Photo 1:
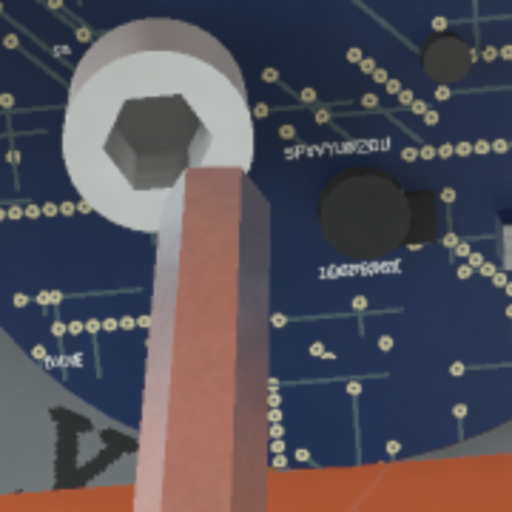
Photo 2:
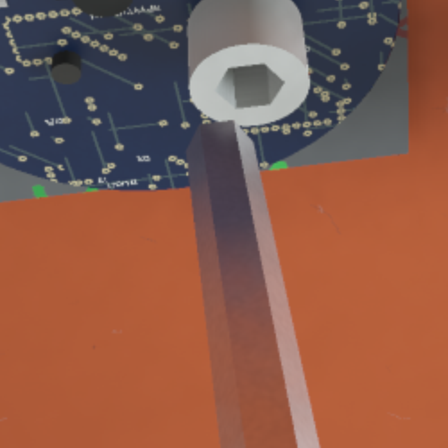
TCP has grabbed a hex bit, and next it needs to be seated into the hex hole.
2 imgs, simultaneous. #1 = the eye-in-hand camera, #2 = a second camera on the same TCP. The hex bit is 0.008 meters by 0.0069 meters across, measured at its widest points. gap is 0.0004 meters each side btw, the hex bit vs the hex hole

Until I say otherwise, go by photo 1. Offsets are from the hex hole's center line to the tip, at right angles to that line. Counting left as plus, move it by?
4.1 mm
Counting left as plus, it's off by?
-4.1 mm
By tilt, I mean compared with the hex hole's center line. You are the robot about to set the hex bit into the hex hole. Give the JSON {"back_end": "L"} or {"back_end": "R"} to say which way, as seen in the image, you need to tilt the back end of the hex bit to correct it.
{"back_end": "R"}
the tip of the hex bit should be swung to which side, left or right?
left
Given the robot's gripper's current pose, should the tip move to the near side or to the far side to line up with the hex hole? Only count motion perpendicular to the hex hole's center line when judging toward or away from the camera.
near side
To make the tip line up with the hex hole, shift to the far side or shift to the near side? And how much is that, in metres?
0.0015 m to the near side
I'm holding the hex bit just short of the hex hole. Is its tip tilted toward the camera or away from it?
Toward the camera.
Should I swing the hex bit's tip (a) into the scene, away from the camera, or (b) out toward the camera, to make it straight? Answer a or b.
a
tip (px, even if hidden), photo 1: [215, 200]
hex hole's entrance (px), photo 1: [158, 142]
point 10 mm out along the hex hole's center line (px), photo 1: [158, 184]
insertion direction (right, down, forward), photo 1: [0.03, -0.29, 0.96]
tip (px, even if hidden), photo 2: [219, 144]
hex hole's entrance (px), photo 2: [249, 86]
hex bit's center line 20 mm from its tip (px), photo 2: [236, 249]
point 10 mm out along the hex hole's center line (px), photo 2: [254, 148]
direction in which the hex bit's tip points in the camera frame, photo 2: [-0.13, -0.47, 0.87]
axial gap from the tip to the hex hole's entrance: 0.0102 m
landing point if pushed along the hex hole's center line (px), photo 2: [215, 81]
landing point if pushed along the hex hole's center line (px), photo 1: [211, 157]
